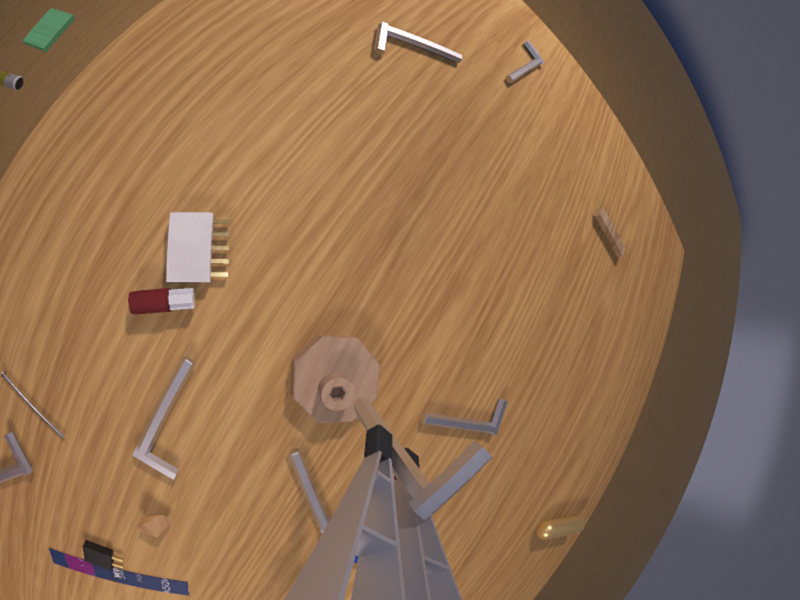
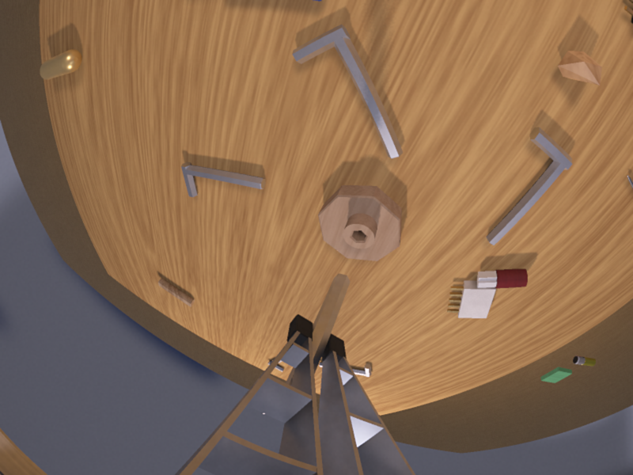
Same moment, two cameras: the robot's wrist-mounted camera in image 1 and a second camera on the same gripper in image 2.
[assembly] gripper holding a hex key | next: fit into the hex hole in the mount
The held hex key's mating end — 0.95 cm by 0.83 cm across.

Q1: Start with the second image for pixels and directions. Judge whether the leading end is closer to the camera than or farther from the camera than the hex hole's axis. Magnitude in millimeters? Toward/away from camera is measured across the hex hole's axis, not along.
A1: 4.9 mm farther

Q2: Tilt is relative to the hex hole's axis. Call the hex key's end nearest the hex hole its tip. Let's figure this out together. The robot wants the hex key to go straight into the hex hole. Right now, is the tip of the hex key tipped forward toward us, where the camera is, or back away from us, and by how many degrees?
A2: Back away from us, 9.5 degrees.

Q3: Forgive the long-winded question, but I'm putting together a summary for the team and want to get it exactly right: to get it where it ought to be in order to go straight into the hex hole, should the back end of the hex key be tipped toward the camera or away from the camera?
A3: Away

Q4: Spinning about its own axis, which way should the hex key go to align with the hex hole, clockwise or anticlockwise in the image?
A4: It should go anticlockwise.
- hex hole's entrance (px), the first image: [338, 394]
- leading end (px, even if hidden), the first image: [361, 404]
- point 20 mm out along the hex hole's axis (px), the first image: [348, 404]
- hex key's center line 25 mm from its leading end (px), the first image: [377, 429]
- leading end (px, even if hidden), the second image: [342, 279]
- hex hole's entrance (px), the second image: [358, 236]
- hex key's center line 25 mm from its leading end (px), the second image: [329, 309]
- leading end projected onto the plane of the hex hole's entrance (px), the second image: [355, 241]
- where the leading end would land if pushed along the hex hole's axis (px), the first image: [343, 387]

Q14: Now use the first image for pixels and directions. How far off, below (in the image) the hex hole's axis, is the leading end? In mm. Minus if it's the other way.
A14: -4.0
